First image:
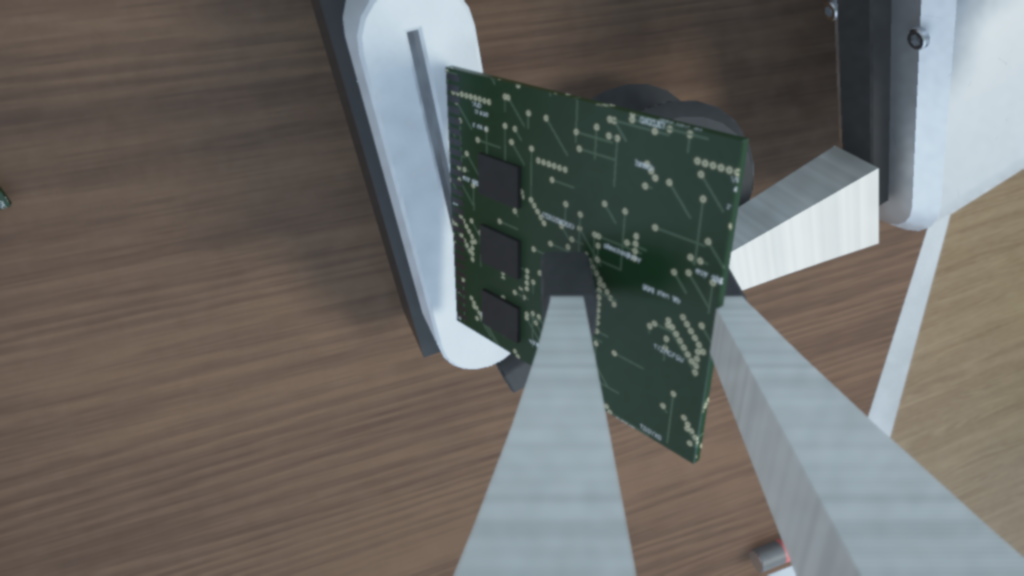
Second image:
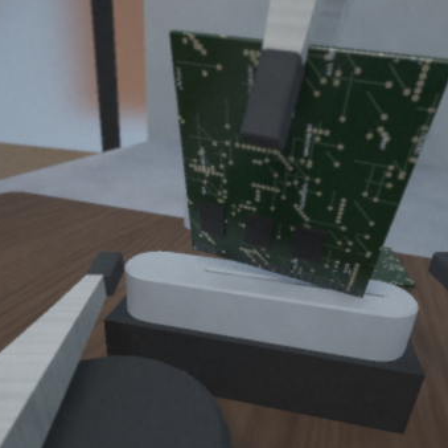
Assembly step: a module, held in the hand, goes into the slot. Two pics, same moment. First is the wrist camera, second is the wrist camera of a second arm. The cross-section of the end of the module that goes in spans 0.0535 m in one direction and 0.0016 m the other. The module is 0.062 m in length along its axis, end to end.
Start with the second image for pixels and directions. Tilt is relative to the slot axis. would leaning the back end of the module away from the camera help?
yes
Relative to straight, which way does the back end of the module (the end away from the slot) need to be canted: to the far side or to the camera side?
Far side
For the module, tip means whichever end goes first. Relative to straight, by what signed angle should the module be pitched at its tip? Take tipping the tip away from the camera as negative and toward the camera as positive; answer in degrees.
+22.1°
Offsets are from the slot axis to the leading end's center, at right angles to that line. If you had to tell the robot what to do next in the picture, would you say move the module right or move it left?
I'd say move it right.
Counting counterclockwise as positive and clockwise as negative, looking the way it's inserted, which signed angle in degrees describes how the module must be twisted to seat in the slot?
11.3°
